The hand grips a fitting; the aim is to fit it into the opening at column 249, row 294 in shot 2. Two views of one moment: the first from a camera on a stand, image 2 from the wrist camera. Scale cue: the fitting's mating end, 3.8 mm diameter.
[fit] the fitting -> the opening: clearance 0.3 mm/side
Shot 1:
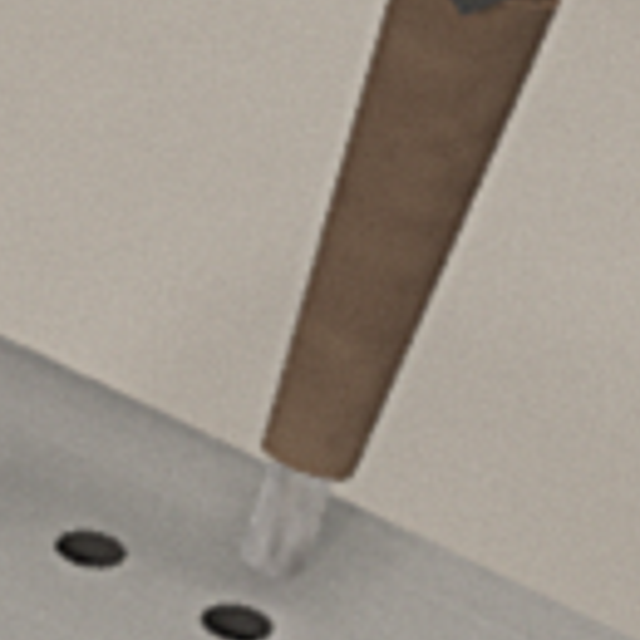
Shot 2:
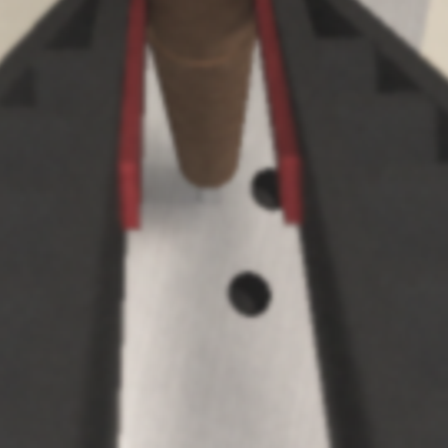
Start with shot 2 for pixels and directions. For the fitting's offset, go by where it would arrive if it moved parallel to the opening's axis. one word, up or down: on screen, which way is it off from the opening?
up

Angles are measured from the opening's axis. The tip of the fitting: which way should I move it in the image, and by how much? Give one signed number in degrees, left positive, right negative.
13°

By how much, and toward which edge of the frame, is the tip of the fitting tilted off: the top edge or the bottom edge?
6° toward the bottom edge

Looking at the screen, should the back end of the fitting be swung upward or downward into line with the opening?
downward

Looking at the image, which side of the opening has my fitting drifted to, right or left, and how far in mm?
Left, 3.5 mm

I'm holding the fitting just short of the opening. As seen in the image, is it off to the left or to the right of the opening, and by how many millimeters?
To the left, 3.5 mm

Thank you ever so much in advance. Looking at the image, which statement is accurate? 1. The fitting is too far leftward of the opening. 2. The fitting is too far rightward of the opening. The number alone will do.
1
